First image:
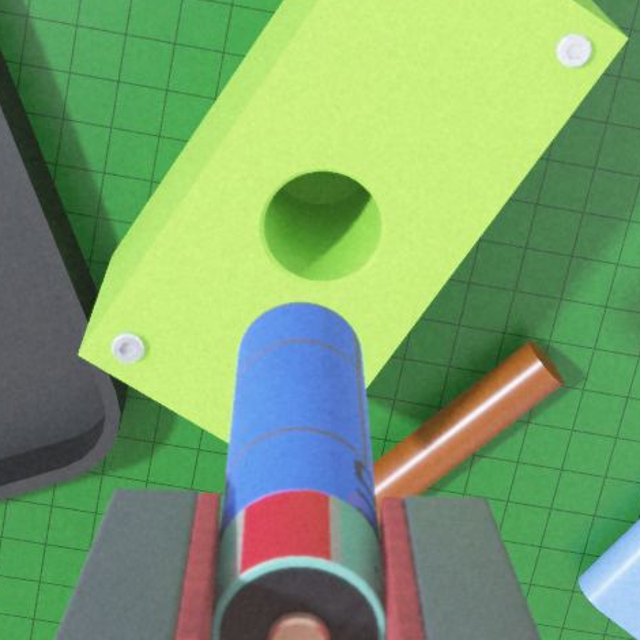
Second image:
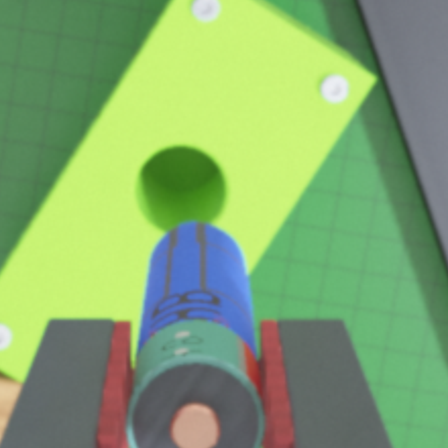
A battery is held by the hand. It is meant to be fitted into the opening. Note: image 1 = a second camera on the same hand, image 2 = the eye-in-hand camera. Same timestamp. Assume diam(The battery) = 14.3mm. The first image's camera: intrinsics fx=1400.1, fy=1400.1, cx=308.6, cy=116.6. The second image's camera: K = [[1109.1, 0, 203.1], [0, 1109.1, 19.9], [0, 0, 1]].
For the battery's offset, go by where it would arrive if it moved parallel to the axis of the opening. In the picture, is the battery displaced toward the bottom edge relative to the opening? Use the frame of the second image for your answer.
Yes
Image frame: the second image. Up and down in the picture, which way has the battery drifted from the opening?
Down
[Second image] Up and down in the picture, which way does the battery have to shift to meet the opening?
Up
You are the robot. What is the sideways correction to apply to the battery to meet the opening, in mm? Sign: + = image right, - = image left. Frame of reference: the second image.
-3 mm
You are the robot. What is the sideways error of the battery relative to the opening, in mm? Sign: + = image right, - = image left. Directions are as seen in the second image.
+3 mm
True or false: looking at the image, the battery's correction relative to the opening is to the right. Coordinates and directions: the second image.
False
